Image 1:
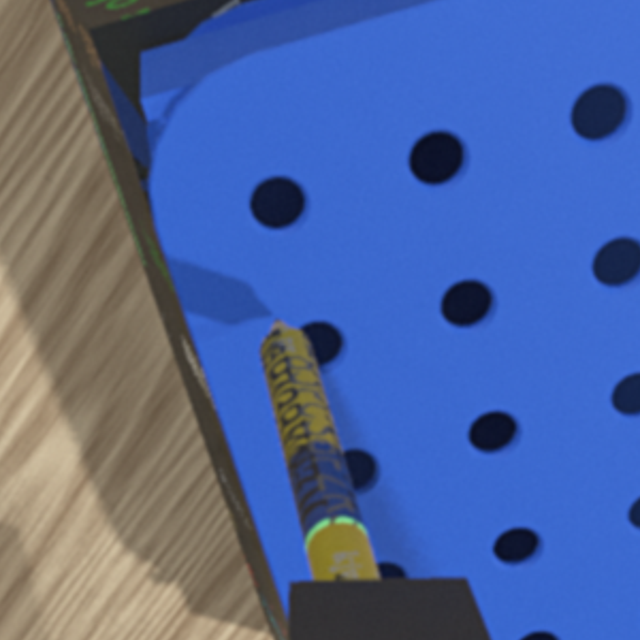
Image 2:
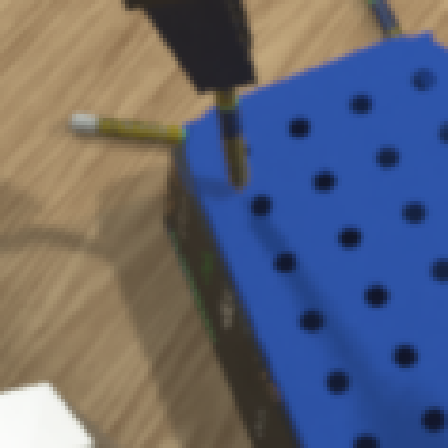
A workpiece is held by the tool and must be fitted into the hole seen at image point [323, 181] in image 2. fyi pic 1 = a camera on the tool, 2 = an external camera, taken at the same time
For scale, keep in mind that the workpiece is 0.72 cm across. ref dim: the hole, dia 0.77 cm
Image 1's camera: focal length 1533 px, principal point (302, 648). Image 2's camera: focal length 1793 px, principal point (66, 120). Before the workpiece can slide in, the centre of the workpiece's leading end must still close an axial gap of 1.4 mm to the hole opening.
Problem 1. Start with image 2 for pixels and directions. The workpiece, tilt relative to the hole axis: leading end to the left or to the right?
left

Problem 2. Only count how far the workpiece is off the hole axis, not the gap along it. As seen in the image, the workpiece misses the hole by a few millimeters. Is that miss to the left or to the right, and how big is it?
To the left, 27.6 mm

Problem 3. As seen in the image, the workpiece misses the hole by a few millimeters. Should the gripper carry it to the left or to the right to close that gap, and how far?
To the right, 27.6 mm

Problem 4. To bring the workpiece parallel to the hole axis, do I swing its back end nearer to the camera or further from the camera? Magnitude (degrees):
nearer, 1°

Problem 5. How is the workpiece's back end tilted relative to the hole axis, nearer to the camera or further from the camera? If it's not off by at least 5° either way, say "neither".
neither
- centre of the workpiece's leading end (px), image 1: (277, 320)
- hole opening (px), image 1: (467, 306)
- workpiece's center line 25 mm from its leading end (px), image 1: (299, 405)
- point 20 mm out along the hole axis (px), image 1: (492, 374)
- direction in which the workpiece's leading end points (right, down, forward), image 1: [-0.13, -0.61, 0.78]
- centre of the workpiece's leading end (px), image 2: (240, 192)
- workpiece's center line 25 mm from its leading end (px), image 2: (234, 154)
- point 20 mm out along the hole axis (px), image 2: (318, 152)
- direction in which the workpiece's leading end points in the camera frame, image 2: [0.16, 0.52, 0.84]
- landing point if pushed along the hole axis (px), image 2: (241, 194)
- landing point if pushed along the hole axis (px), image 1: (276, 316)
